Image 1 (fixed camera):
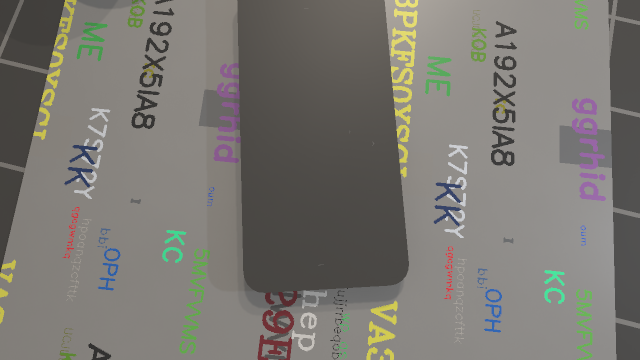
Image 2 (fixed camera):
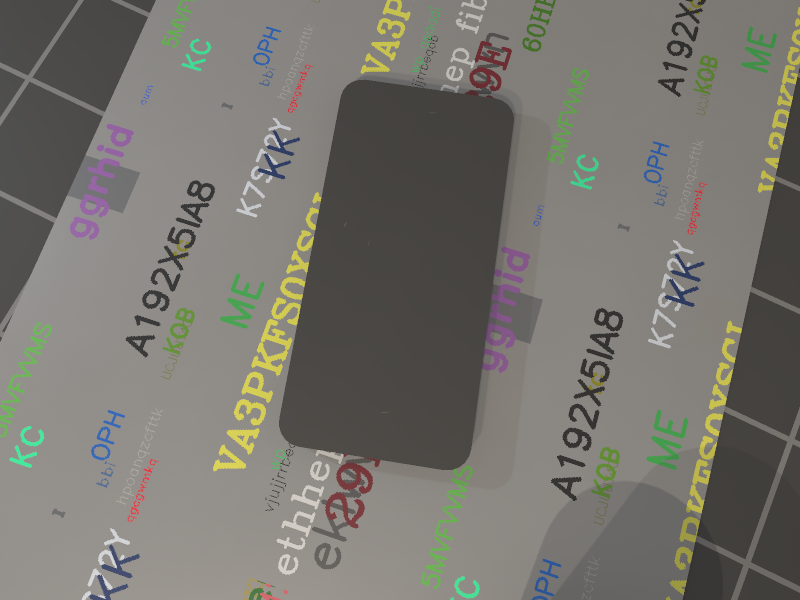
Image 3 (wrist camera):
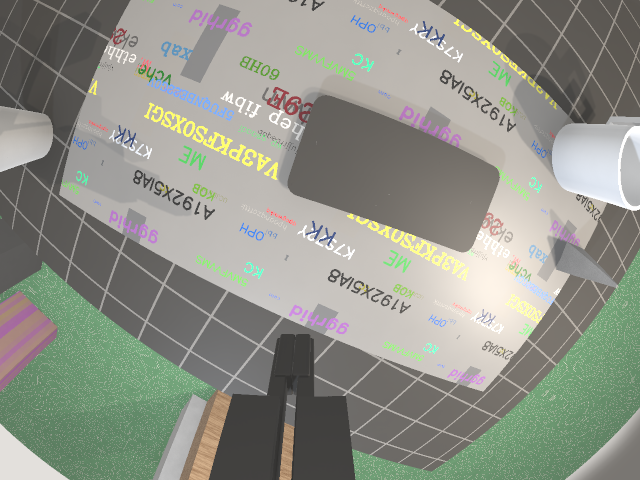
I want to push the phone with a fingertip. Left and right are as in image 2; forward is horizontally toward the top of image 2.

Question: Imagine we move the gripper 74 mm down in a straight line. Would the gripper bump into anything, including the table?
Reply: No
